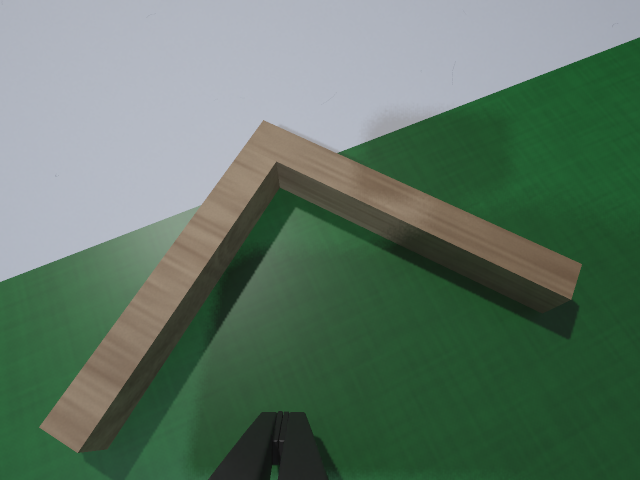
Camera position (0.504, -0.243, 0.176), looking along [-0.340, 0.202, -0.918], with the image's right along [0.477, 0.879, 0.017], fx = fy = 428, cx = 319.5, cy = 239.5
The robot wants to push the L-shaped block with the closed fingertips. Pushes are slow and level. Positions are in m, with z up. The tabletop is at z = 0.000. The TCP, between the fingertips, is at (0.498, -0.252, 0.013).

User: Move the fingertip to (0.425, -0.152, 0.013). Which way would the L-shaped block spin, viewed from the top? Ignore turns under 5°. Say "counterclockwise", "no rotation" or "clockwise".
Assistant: counterclockwise

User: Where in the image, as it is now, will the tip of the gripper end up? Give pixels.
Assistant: (407, 153)

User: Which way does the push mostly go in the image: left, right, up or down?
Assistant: up

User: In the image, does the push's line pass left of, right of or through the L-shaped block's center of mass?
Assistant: Right of it

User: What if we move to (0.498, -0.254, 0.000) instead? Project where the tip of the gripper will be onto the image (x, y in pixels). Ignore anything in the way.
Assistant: (279, 425)

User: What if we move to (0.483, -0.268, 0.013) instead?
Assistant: (222, 406)

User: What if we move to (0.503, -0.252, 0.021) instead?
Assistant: (288, 435)

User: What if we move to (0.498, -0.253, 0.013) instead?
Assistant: (279, 424)

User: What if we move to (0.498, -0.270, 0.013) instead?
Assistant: (235, 449)
